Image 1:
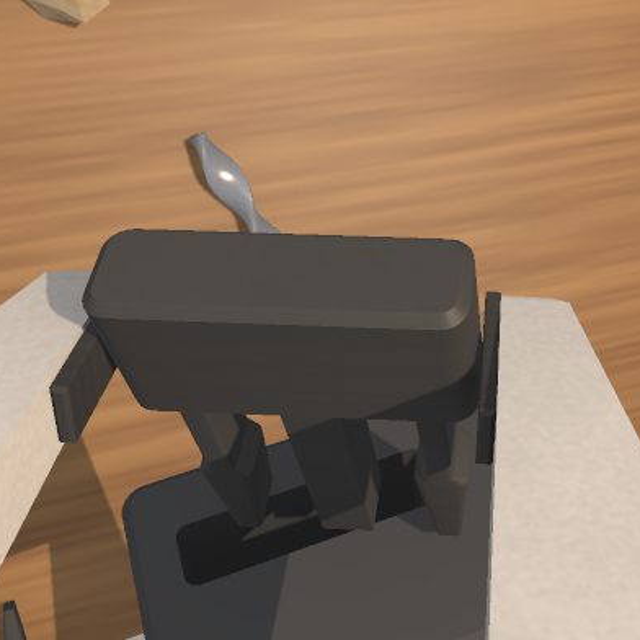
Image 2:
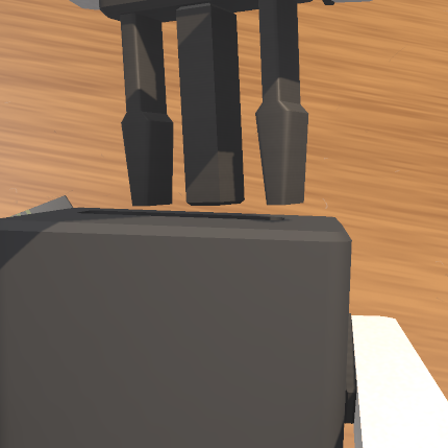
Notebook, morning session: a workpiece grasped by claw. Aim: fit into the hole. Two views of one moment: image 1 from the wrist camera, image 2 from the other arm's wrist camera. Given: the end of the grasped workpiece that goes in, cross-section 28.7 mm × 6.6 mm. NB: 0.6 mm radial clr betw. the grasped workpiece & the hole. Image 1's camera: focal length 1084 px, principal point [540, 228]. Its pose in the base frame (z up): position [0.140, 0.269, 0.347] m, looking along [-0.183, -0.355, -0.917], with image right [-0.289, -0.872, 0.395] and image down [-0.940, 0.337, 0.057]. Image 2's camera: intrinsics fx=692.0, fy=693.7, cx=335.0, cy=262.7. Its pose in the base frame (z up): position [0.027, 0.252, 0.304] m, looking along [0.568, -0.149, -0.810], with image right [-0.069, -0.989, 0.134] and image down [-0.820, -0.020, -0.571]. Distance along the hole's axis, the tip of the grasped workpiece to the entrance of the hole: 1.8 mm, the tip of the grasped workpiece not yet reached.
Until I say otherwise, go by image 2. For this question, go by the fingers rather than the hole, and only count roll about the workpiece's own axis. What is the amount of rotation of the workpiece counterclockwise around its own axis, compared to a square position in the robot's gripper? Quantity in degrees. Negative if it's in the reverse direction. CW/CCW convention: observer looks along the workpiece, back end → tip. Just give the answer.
-2
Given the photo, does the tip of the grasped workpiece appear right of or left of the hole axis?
right
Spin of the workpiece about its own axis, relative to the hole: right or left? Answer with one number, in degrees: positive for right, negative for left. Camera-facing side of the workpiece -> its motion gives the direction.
-26
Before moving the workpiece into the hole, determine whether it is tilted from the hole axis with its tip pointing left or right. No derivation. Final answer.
right
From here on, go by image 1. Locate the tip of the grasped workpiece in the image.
[353, 504]
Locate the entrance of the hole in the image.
[309, 513]
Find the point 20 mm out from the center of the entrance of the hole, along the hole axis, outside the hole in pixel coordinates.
[288, 425]
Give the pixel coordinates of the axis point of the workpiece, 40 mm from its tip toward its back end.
[288, 302]
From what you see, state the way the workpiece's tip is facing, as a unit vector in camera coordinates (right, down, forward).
[0.01, 0.64, 0.77]
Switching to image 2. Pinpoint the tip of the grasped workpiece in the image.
[216, 204]
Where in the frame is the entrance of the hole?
[184, 215]
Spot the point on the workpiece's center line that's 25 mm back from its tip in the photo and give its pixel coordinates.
[207, 27]
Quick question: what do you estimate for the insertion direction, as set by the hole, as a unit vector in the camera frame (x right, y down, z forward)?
[-0.04, 0.99, 0.13]
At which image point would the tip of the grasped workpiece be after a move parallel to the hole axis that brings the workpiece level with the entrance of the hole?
[215, 217]
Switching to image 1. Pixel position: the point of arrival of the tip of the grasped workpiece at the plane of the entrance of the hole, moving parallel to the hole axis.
[354, 511]
